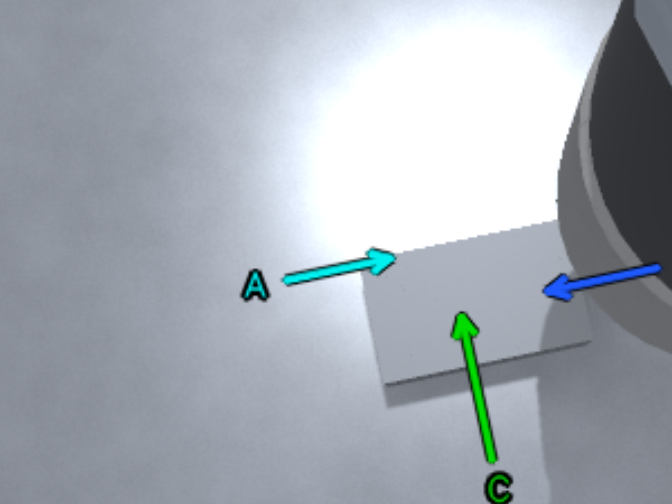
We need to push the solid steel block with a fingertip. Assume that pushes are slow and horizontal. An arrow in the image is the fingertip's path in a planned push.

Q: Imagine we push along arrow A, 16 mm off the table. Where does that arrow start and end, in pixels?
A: From [286, 280] to [390, 258]

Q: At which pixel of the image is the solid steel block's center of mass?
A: [475, 304]

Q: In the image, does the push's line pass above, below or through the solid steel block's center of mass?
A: Above it

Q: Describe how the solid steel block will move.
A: It slides, and turns clockwise by about 10° (seen from above).
